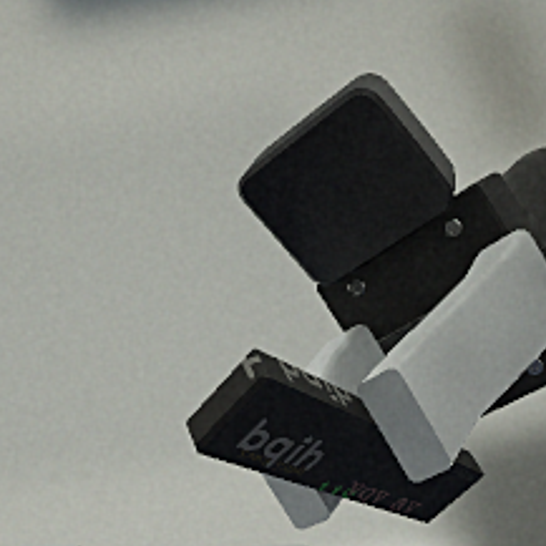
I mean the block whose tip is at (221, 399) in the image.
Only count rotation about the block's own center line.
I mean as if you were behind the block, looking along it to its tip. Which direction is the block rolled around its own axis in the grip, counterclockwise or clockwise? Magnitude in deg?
clockwise, 18 deg
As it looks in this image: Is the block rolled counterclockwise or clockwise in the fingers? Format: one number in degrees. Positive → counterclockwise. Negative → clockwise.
18
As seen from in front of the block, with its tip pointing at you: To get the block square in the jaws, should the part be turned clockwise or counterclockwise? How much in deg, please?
clockwise, 18 deg
